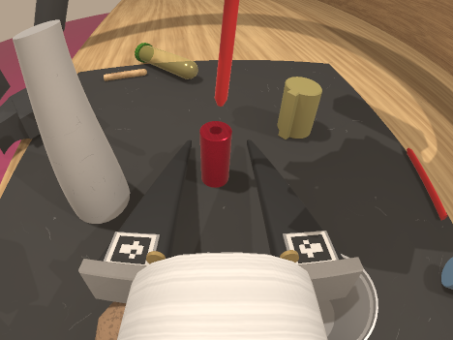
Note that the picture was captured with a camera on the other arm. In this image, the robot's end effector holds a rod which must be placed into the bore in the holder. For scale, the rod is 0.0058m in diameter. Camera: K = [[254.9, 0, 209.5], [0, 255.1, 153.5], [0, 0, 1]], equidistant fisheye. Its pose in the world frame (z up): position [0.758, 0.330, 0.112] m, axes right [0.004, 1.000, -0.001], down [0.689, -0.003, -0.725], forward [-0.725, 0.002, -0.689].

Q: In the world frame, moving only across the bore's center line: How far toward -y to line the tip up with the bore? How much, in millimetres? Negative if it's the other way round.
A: 1.8

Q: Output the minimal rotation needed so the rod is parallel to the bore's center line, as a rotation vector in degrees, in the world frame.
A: [5, 5, 0]

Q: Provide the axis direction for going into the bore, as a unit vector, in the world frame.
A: [0.00, 0.00, -1.00]

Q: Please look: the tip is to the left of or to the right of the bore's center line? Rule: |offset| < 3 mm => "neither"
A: neither

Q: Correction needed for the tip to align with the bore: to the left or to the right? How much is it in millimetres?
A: left, 1.8 mm

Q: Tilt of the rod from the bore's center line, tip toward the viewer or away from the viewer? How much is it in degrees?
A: toward, 5°

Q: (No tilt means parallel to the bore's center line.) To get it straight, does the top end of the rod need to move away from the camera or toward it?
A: Toward

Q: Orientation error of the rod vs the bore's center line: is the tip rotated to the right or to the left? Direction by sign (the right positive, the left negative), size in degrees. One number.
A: -4

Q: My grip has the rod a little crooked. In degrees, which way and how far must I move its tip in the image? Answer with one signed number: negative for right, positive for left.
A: -4°

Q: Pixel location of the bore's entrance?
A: (215, 130)

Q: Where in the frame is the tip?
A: (220, 104)

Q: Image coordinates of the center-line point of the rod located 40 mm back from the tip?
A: (230, 17)

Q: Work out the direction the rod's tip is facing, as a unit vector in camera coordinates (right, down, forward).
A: [-0.08, 0.78, 0.62]

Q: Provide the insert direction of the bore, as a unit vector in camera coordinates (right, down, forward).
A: [0.00, 0.72, 0.69]

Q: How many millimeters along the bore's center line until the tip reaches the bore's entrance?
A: 14.4 mm

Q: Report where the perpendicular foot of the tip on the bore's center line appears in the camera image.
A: (216, 105)

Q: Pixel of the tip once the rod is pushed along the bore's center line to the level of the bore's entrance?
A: (219, 129)

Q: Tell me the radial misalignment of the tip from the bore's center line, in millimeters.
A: 1.8 mm

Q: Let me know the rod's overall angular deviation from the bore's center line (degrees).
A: 7°
